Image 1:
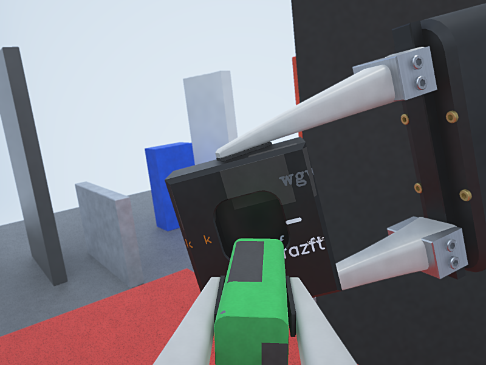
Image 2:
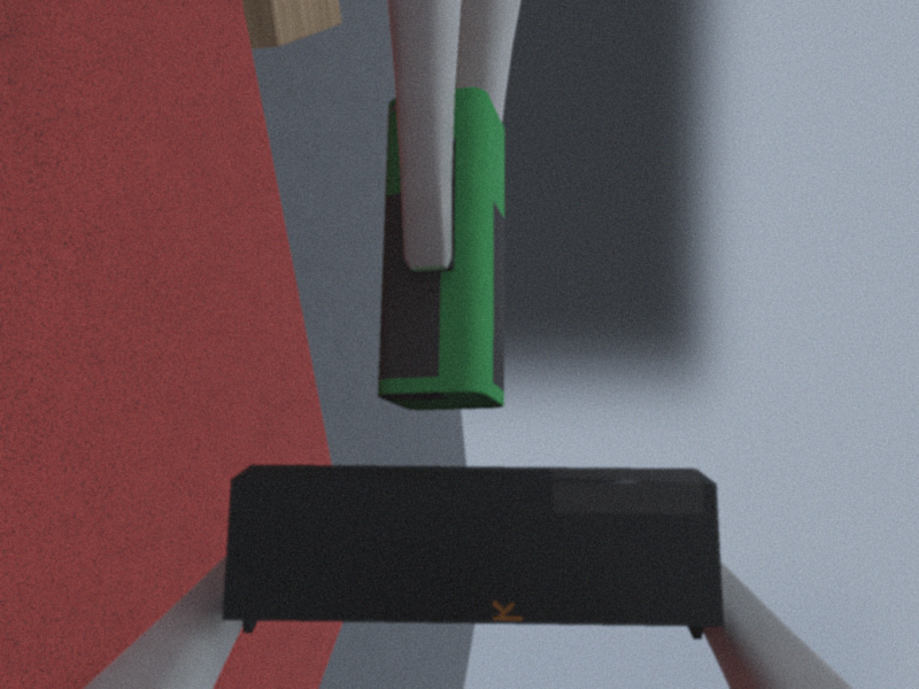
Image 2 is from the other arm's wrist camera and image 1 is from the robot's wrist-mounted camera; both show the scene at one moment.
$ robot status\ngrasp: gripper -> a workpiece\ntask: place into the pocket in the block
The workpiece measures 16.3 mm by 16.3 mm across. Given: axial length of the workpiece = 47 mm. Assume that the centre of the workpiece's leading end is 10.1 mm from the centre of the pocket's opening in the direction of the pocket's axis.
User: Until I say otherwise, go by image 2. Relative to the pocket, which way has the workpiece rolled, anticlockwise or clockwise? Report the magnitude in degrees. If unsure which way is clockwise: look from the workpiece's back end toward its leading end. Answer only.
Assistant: Clockwise, 15.0°
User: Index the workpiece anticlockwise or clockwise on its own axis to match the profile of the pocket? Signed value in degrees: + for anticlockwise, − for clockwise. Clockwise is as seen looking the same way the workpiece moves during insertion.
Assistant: 15.0
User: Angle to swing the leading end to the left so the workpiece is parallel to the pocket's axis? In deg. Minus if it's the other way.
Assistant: -0.2
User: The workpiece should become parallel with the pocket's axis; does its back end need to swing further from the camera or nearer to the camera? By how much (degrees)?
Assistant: Nearer, 2.5°
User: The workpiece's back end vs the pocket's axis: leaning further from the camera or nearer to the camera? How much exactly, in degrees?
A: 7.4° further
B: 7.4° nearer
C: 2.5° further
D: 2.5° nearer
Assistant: C
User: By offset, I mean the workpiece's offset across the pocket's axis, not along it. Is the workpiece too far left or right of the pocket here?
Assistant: left
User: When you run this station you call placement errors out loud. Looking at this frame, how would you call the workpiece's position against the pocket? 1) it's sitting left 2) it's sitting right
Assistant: 1
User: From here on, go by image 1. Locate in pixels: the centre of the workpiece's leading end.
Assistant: [258, 261]
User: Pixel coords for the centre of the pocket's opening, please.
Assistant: [251, 228]
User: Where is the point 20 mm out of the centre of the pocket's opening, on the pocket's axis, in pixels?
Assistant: [251, 250]
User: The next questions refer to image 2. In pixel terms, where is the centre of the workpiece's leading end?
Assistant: [442, 402]
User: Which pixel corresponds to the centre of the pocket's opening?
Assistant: [499, 471]
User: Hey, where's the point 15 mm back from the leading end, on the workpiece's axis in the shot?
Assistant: [444, 305]
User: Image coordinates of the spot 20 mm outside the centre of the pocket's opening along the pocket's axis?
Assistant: [499, 337]
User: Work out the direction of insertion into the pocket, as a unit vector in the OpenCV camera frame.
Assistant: [-0.01, 0.98, -0.19]
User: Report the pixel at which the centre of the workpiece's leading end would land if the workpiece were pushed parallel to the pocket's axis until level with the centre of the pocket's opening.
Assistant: [441, 470]
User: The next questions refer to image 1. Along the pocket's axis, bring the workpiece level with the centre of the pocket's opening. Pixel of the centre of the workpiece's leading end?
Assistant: [258, 250]
